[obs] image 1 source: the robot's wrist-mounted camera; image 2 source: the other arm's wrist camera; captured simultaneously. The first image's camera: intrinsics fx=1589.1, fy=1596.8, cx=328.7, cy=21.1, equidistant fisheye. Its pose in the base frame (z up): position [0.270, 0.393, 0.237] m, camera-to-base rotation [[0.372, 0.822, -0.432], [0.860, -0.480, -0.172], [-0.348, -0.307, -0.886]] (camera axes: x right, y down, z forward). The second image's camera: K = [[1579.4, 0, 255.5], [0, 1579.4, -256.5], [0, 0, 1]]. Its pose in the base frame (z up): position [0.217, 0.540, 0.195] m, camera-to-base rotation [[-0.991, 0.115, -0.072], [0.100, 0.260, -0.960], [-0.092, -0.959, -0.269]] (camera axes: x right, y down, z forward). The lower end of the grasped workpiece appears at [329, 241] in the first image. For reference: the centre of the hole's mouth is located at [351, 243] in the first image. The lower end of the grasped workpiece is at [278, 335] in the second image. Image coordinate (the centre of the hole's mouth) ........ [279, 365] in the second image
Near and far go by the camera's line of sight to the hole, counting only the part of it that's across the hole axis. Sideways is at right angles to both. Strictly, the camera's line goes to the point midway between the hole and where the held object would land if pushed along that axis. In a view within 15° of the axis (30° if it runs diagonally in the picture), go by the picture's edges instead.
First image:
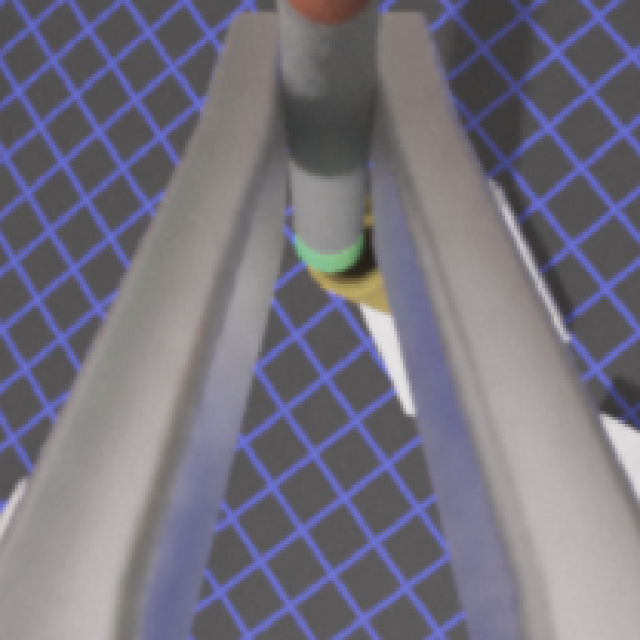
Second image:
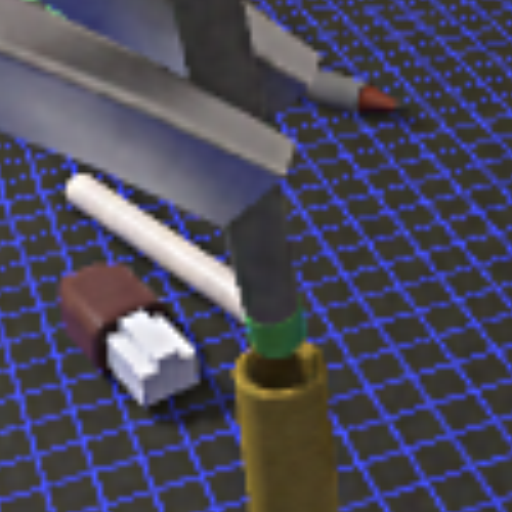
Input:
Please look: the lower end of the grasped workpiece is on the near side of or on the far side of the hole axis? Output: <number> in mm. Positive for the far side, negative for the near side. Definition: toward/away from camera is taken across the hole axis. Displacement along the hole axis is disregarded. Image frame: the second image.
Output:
2
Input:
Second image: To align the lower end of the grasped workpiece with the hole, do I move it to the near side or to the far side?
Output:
near side
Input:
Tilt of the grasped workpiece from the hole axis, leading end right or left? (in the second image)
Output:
right
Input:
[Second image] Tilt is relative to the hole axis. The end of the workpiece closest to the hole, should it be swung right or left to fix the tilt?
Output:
It should be swung left.
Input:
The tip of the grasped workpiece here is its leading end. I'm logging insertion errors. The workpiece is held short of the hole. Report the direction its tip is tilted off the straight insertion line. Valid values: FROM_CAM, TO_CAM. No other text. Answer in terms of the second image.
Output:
FROM_CAM
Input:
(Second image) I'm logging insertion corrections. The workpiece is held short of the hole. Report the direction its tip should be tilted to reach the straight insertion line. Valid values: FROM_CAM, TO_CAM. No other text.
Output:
TO_CAM
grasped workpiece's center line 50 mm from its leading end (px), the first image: [329, 105]
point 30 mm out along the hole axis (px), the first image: [259, 193]
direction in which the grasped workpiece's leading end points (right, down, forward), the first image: [0.00, 0.39, 0.92]
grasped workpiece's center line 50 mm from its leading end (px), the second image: [229, 102]
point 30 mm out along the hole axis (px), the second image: [260, 178]
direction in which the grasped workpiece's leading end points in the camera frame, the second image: [0.13, 0.80, 0.59]
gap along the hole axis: 4 mm
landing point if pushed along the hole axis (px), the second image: [280, 358]
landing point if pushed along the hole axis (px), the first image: [339, 246]
